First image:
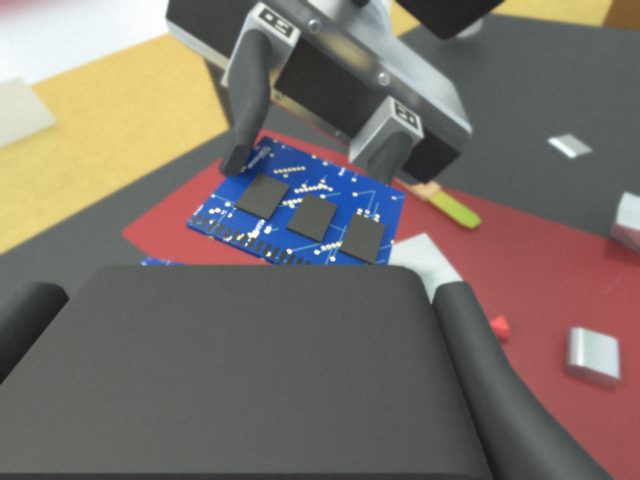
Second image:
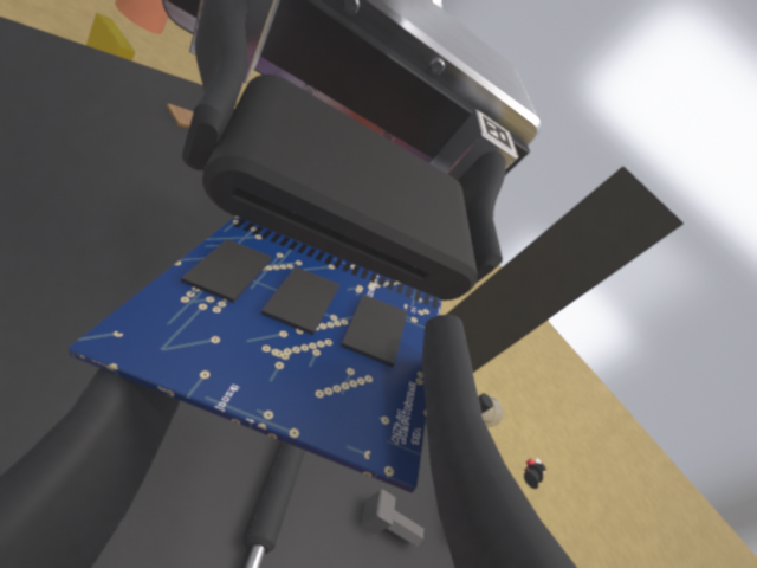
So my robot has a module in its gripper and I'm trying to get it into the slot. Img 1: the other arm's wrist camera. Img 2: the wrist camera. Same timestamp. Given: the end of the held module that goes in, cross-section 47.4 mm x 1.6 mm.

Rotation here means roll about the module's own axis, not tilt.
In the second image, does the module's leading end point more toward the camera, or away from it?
Away

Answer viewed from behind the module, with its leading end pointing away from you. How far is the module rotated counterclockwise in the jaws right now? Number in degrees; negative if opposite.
-19

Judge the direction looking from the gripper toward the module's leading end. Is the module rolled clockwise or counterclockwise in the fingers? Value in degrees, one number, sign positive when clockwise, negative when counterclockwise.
19

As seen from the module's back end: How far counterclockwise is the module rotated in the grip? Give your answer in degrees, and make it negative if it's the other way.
-19

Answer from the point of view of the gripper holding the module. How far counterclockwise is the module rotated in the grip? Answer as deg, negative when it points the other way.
-19
